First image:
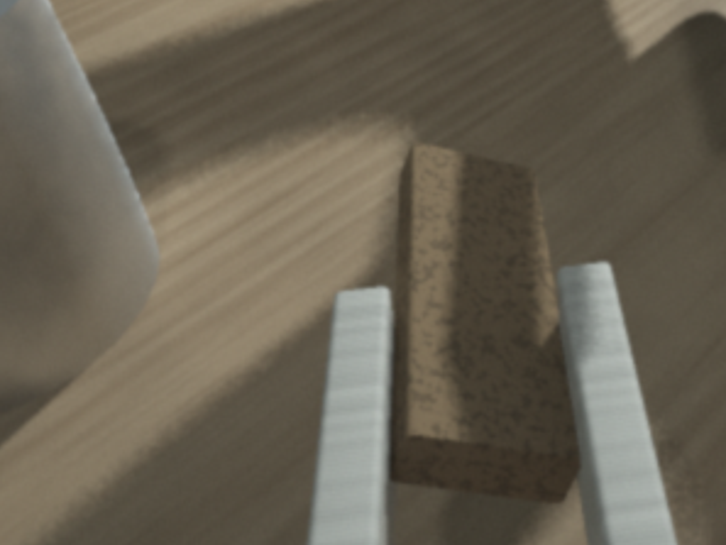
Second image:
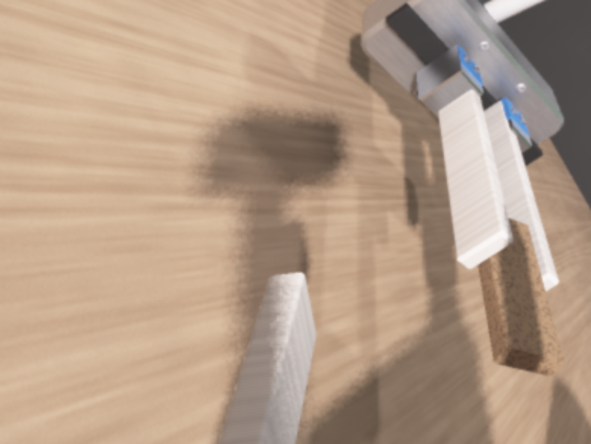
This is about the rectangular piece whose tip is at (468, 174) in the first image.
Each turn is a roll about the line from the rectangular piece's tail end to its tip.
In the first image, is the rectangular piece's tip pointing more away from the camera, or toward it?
away
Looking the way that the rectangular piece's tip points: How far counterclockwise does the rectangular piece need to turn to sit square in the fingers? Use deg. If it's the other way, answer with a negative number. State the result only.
22
